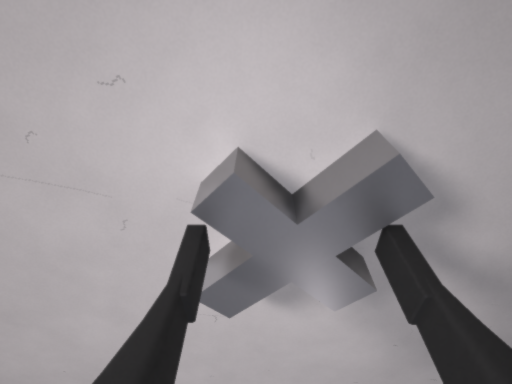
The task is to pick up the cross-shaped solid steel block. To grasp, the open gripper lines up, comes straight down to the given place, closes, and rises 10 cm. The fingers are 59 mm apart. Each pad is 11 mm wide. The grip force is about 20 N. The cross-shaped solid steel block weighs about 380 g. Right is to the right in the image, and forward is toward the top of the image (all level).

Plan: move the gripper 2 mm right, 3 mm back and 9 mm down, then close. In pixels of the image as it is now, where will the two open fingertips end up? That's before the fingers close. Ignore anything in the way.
(217, 225) and (371, 226)

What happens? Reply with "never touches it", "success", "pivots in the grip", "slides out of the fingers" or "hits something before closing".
success
